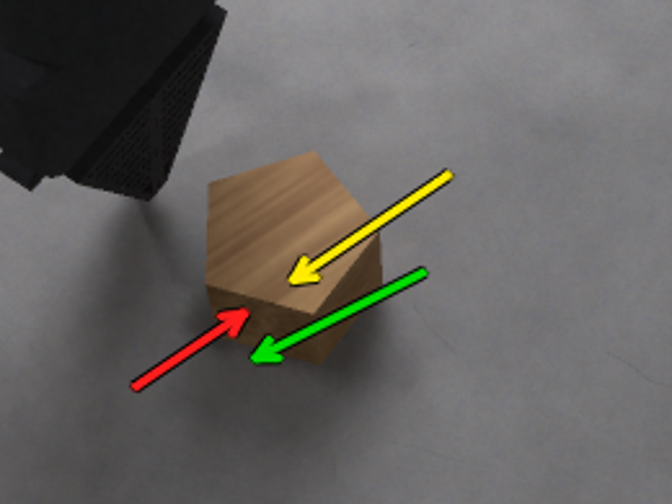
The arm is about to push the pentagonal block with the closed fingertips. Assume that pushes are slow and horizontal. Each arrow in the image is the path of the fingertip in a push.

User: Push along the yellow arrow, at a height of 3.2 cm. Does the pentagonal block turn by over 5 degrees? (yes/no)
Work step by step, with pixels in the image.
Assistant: The push goes from (448, 175) to (293, 280).
In the image, it goes mostly left.
The center of mass is at (288, 259). Projected to the push's height, it's at (286, 245).
The push's line passes below the center of mass.
Pushing left, below the center of mass, turns it clockwise.
Answer: yes
